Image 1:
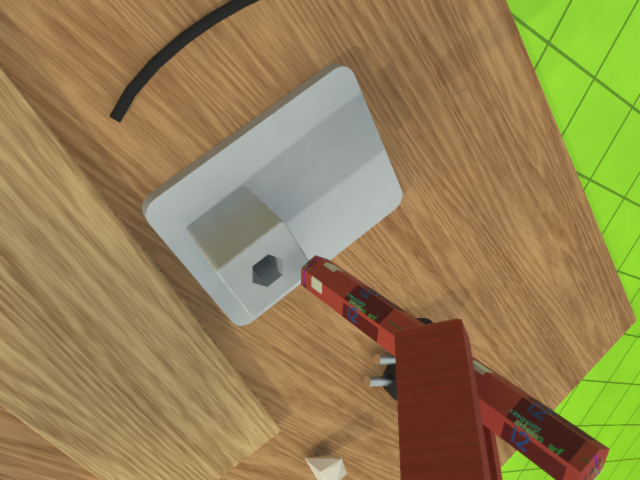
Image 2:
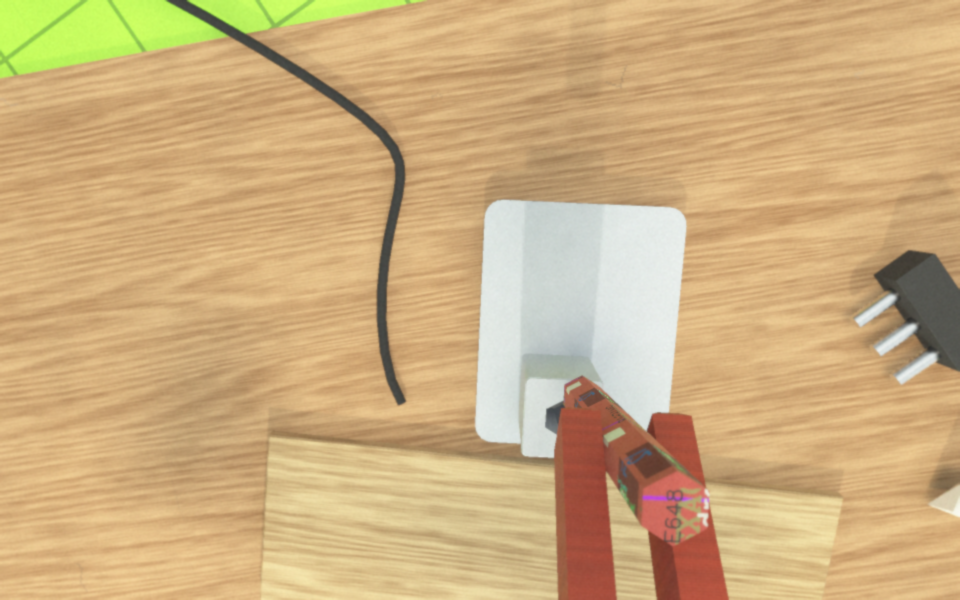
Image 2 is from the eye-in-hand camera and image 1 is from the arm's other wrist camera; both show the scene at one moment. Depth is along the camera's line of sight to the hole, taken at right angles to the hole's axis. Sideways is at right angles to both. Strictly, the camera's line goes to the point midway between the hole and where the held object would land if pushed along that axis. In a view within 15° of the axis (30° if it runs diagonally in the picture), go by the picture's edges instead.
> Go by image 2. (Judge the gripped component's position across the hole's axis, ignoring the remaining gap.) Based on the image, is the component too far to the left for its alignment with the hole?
No
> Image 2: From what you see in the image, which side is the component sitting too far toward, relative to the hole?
The right
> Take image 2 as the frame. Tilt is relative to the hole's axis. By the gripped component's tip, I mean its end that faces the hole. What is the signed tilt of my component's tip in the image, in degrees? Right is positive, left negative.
-4°
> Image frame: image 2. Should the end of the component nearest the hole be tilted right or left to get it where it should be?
right
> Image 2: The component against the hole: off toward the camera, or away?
toward the camera
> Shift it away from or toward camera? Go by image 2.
Away
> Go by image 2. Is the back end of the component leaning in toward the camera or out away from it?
toward
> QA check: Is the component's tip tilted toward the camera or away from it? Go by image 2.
The tip is tilted 6° away from the camera.
